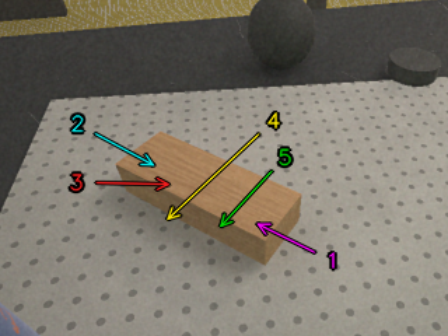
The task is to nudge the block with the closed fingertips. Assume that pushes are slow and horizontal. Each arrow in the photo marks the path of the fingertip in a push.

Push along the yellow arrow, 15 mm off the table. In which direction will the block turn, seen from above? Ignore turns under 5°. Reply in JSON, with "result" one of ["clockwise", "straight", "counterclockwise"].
{"result": "counterclockwise"}
